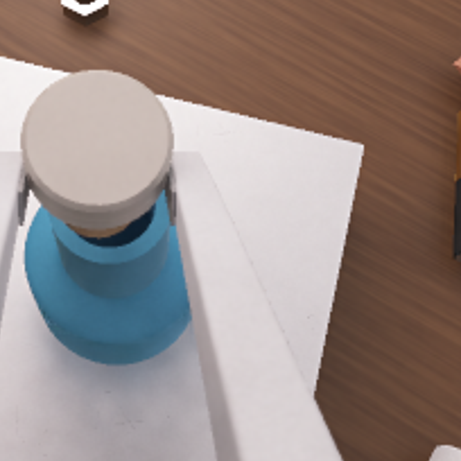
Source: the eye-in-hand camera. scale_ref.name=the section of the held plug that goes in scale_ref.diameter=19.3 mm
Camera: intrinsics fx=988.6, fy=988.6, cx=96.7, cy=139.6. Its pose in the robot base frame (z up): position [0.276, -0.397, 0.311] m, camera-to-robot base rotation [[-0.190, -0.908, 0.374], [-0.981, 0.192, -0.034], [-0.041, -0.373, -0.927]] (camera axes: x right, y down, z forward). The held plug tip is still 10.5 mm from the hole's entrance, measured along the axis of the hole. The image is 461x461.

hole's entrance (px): x=109, y=203
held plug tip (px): x=97, y=196
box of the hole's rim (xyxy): [64, 160, 155, 247]
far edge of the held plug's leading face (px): x=92, y=156
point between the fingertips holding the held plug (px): x=97, y=164
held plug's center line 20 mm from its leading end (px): x=97, y=161
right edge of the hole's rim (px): x=155, y=198
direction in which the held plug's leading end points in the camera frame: [0.00, 0.37, 0.93]
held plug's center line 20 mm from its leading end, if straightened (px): x=92, y=161
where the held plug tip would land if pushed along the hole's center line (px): x=99, y=211
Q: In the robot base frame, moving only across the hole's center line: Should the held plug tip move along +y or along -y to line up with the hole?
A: -y
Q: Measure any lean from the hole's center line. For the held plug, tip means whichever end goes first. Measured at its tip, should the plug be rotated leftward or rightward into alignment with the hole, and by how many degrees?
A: Rightward, 2°
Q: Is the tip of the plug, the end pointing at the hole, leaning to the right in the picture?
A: No
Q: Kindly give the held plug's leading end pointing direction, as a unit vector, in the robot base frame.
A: [0.01, 0.04, -1.00]
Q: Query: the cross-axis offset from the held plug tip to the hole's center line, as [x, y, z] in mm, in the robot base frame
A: [1.5, -2.6, 0.0]
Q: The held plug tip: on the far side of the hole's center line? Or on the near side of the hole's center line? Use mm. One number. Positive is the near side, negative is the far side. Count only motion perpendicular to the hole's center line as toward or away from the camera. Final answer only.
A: 2
